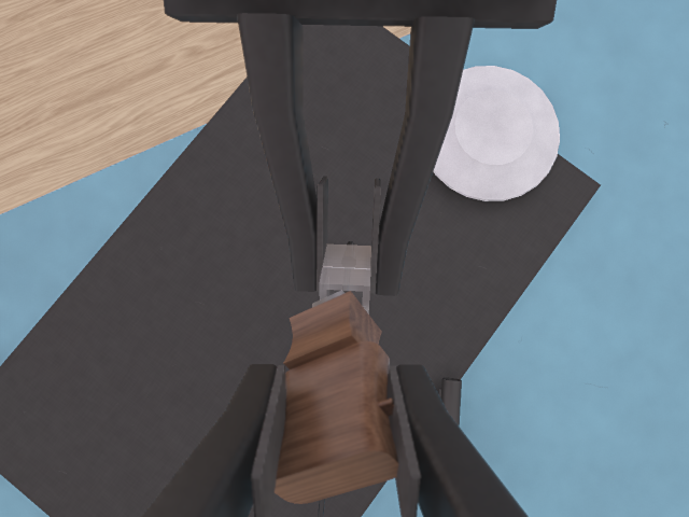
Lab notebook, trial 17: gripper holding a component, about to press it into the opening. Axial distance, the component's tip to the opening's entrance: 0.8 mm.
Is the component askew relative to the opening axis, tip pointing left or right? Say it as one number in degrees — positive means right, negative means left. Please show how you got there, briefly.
Tip at [336, 306]
50 mm back along its center line: [334, 463]
If it were straight, that would be at [317, 453]
The difference has a component of 18.6 px right
At about 4.57 px/mm, that's 18.6 / 4.57 = 4.1 mm
Its rear end leans asin(4.1 / 50) = 5° that way, so its tip points left
So: -5
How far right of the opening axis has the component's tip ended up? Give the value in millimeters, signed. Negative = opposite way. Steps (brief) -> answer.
Tip at [336, 306], opening at [344, 304]
Gap along the axis ≈ 0.8 mm
Pushed straight in, it lands at [336, 305]
Its miss has a component of 7.7 px left
Scale that way ≈ 3.19 px/mm
Offset = 7.7 / 3.19 = 2.4 mm
So: -2.4
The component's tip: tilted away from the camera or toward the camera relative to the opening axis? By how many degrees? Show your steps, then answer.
If it were straight, the component would be seen about 39° from end-on
It's seen about 43° from end-on
Its rear end leans 43 - 39 = 4° away from the camera, so its tip points toward the camera
So: Toward, 4°
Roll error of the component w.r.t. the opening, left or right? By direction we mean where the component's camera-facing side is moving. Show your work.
Across its tip, its midline runs from [322, 313] to [350, 300]
Matched to the opening, that would run from [319, 306] to [352, 306]
So it's rolled about 31° left
So: Left
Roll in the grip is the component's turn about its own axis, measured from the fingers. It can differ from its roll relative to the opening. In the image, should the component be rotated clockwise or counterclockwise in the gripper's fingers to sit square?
clockwise
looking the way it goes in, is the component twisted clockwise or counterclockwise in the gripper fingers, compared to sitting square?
counterclockwise
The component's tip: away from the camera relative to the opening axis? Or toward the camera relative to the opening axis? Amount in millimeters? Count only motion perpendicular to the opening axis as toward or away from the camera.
Away, 0.6 mm
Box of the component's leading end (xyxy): [313, 289, 358, 322]
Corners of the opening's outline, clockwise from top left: [326, 289], [362, 291], [361, 319], [326, 317]
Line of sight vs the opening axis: 39°
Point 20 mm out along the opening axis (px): [339, 350]
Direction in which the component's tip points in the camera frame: [-0.01, -0.60, 0.80]
